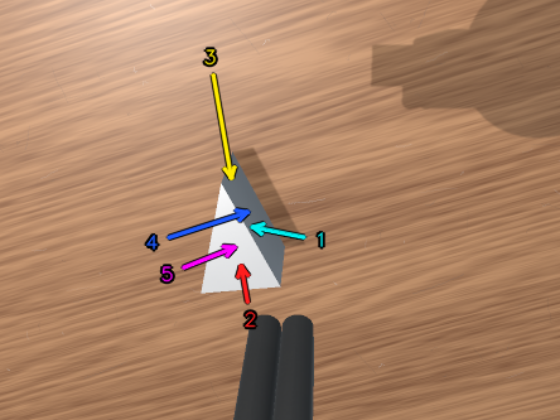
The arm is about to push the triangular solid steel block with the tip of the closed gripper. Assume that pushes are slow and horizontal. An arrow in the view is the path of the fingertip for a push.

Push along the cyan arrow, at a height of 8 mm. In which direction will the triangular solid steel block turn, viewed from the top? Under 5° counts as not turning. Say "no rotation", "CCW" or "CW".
CW
